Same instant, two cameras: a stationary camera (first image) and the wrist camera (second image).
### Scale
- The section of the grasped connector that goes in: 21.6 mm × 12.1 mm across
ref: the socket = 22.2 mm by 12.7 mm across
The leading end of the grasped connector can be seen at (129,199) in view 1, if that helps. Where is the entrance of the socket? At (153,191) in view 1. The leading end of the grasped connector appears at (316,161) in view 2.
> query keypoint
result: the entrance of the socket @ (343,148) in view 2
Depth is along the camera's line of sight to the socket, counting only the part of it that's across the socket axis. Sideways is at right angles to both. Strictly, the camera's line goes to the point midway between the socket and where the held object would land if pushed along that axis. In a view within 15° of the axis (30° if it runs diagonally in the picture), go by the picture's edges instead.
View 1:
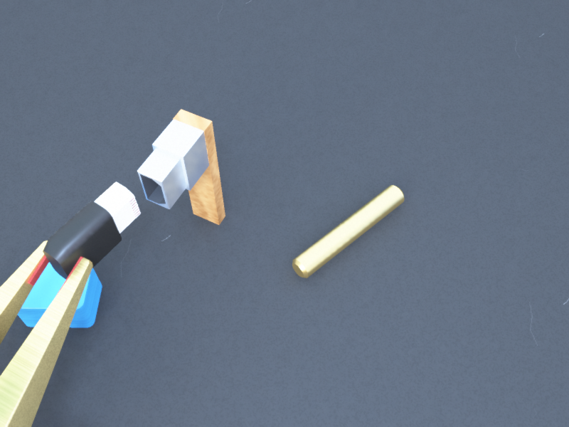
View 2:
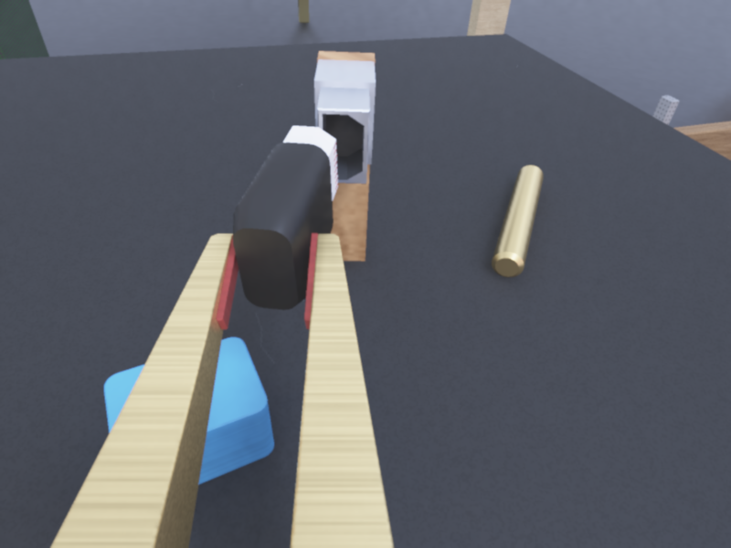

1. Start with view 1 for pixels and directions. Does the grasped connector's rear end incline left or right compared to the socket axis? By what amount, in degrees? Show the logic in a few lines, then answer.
Tip at (129,199)
50 mm back along its center line: (58,266)
If it were straight, that would be at (69,273)
The difference has a component of 13.5 px left
At about 2.1 px/mm, that's 13.5 / 2.1 = 6.4 mm
Its rear end leans asin(6.4 / 50) = 7° that way, so its tip points right
Answer: 7° left
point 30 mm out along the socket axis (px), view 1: (120,232)
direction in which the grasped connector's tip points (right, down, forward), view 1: [0.58, -0.66, 0.47]
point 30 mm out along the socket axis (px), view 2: (340,200)
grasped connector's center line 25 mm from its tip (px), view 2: (295,207)
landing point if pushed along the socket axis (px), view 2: (319,144)
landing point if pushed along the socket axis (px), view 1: (141,184)
